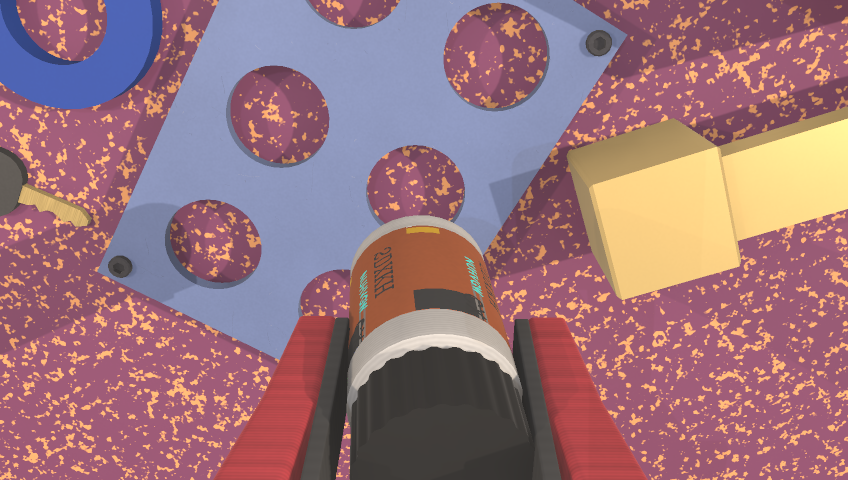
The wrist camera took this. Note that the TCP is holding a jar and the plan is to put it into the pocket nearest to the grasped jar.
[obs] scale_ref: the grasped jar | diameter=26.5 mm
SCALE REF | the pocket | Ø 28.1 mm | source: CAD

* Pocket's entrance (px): (415, 193)
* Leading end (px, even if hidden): (417, 270)
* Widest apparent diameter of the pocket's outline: 99 px
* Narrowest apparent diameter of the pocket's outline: 94 px
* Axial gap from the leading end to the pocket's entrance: 64.0 mm
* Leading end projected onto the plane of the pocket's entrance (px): (420, 178)
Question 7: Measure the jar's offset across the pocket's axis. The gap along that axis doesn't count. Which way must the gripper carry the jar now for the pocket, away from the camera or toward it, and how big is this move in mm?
Away from the camera, 4.5 mm.
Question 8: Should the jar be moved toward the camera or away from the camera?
away from the camera
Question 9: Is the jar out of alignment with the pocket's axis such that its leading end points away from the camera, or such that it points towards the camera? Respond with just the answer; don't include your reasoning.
Towards
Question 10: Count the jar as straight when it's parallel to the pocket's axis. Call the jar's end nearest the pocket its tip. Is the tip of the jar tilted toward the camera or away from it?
toward
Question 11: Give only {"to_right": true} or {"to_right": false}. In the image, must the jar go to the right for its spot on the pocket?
{"to_right": false}
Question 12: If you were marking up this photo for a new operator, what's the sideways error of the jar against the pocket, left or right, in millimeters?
Right, 1.2 mm
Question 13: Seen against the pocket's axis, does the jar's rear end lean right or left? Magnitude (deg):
Right, 5 degrees
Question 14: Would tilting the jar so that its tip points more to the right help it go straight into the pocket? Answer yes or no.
yes
